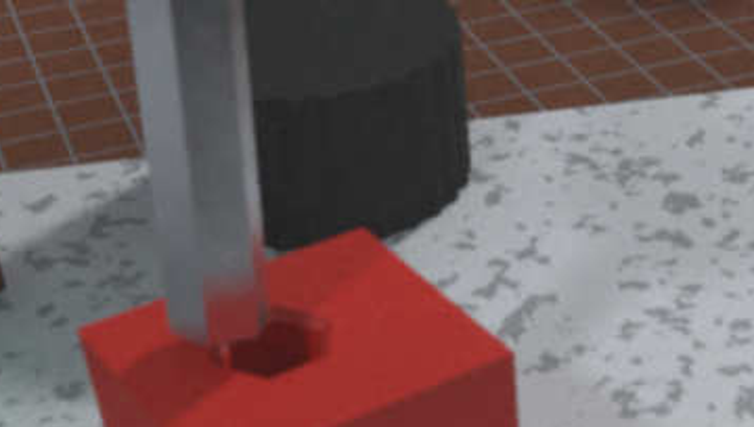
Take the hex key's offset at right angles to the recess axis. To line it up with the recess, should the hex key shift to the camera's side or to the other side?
the camera's side
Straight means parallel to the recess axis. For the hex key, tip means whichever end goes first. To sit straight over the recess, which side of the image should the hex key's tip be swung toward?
Right
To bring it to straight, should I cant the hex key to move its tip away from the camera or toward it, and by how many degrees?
Tip away from the camera, 2°
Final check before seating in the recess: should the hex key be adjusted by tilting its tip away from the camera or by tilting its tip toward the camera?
It should be adjusted by tilting its tip 2° away from the camera.
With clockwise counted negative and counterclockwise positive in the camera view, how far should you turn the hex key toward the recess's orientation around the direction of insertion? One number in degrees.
+7°
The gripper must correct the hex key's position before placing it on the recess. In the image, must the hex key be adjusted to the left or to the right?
To the right
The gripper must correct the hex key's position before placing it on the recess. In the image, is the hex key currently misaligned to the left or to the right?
To the left
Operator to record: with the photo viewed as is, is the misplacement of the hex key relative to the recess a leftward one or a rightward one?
Leftward
